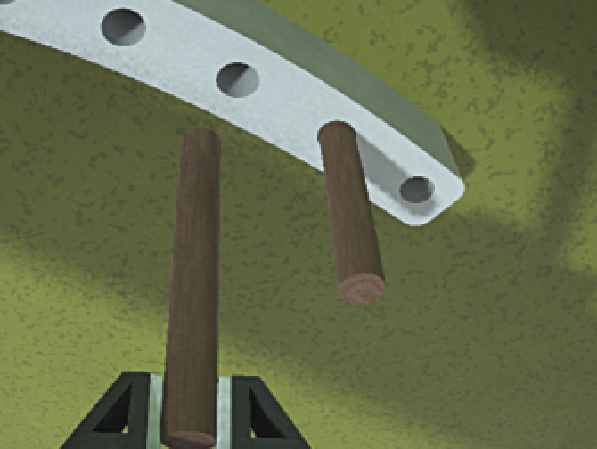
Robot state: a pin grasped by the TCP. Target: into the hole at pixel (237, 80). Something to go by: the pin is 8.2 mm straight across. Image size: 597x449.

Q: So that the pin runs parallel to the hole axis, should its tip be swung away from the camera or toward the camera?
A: away
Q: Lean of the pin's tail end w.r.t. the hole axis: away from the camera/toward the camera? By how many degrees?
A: away, 2 degrees
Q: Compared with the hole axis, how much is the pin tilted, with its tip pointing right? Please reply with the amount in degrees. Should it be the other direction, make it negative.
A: -2
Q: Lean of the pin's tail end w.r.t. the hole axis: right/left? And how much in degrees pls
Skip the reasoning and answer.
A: right, 2 degrees
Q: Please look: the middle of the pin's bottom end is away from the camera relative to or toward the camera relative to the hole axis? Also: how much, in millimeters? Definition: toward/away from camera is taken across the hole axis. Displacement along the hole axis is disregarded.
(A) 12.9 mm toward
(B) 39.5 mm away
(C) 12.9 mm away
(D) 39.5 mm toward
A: C
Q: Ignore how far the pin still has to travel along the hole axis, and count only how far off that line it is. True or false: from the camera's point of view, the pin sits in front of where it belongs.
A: False
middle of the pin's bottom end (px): [201, 142]
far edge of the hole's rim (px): [236, 97]
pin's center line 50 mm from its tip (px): [192, 337]
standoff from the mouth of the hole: 6.3 mm
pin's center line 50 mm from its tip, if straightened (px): [181, 329]
